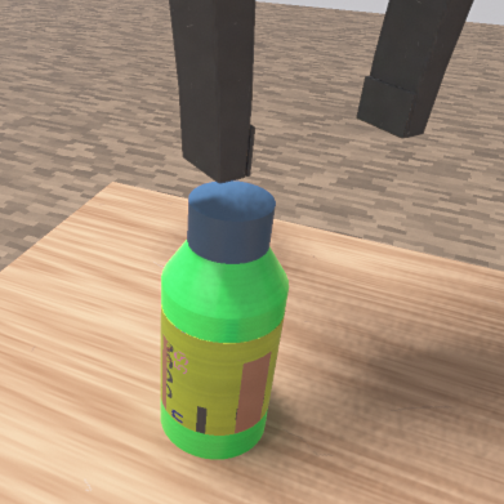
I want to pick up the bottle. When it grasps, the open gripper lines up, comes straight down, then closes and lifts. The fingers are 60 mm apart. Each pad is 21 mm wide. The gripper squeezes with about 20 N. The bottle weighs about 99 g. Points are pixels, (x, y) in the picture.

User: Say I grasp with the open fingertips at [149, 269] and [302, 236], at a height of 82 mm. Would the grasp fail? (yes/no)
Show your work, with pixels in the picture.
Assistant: Way in: clear.
The fingers overlap it by 22 mm from their tips.
Width at the pads: 33 mm
Once gripped, the pads press on it about 30° from head-on.
Weight: about 99 g
Center of mass: [219, 336], 3 mm horizontally from the middle of where it's gripped
The pads can hold that.
Answer: no
